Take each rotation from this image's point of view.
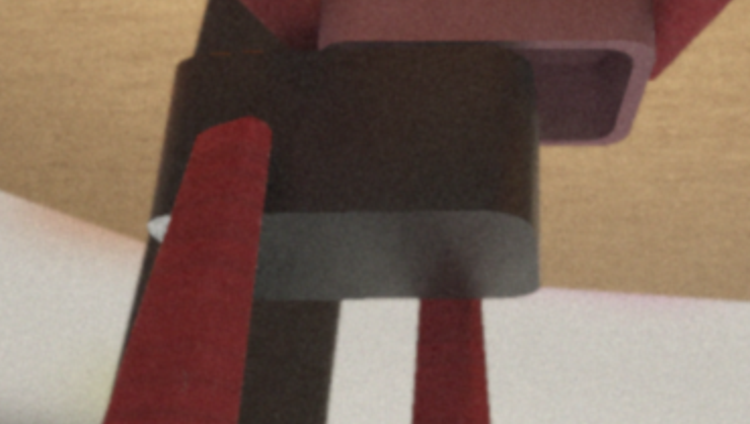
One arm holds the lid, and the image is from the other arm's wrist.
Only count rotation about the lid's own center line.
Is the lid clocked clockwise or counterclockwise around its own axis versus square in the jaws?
clockwise
